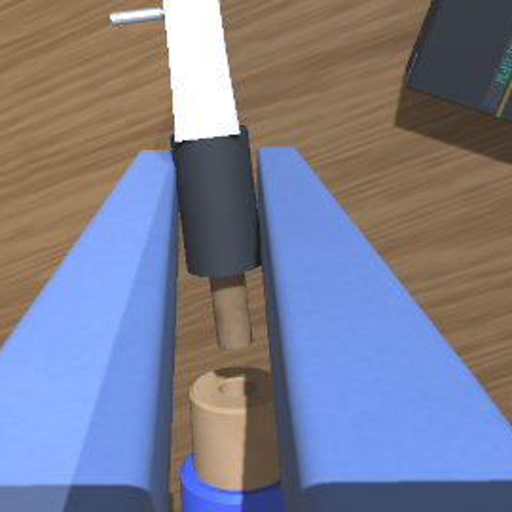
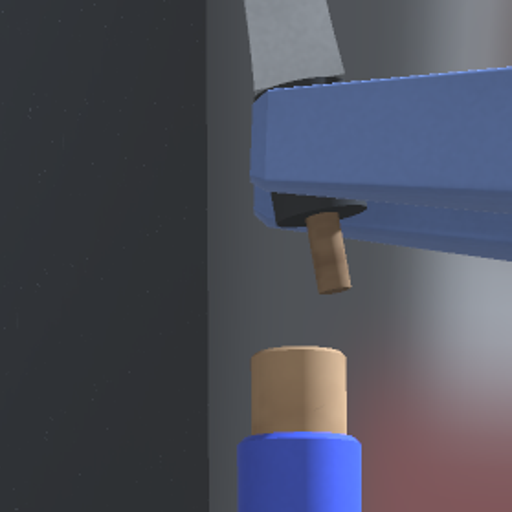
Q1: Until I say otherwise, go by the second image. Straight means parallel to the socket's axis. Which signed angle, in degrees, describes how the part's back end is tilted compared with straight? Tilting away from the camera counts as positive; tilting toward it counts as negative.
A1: -5°

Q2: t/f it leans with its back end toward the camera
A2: true

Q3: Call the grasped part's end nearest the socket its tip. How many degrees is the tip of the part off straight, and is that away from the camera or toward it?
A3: 5°, away from the camera

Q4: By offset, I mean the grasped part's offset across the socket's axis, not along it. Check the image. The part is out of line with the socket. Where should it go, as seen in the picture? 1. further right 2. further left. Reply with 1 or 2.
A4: 2

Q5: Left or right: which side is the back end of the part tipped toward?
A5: Left
